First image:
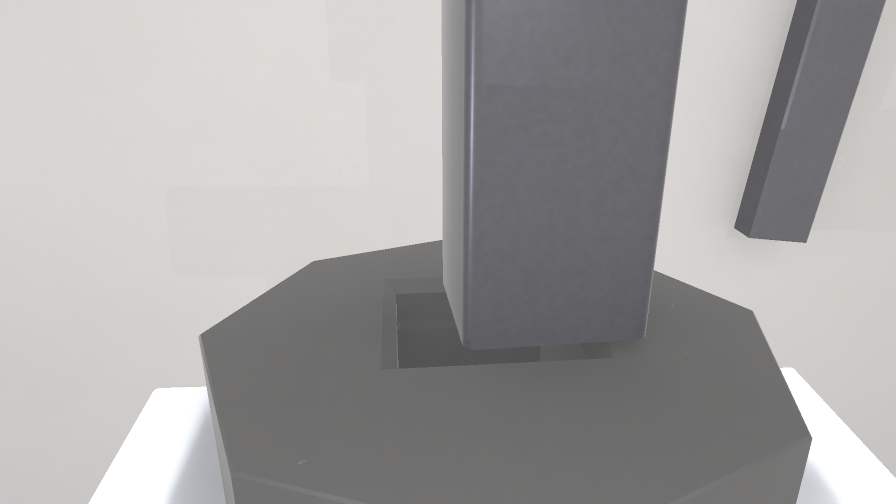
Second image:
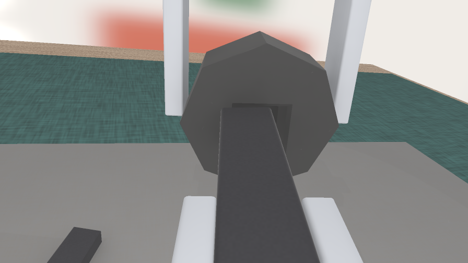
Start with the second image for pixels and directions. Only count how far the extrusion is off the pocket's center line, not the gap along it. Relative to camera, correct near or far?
Far
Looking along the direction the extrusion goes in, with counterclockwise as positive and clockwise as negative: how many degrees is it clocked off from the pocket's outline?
2°
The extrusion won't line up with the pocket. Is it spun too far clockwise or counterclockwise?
It's spun 2° too far counterclockwise.
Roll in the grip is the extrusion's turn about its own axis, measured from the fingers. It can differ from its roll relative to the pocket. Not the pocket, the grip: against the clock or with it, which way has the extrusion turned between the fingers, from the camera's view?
against
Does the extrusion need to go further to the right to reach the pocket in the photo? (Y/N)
Y
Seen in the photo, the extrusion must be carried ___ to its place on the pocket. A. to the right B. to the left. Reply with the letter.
A
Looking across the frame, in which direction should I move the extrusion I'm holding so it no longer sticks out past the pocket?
To the right.
